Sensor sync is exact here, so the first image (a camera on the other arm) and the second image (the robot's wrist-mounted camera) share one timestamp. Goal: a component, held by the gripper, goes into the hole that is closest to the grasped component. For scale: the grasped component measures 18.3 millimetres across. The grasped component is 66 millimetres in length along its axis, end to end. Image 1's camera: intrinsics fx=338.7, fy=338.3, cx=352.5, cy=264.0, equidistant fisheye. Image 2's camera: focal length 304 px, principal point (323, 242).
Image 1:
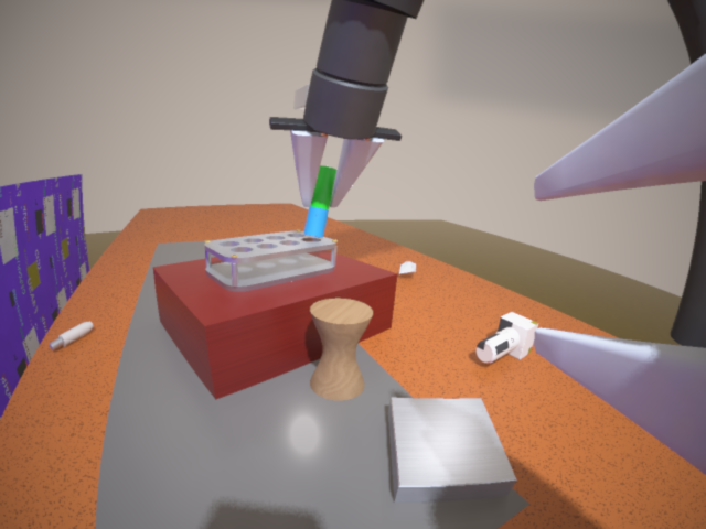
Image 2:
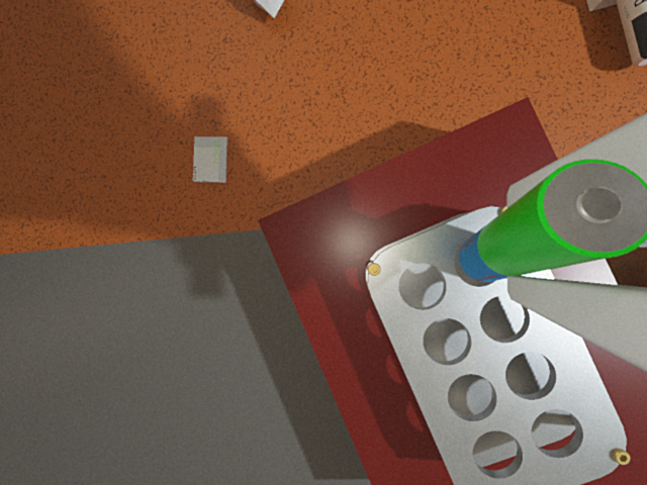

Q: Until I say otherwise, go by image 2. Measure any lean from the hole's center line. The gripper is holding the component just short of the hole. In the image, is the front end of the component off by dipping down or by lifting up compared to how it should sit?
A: down

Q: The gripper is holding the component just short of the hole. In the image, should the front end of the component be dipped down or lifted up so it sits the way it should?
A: up

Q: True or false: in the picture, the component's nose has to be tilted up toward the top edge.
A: True

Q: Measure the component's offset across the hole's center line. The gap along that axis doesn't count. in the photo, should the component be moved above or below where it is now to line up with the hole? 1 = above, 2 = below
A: 2

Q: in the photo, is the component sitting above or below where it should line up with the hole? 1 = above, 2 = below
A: 1

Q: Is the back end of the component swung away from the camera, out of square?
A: No
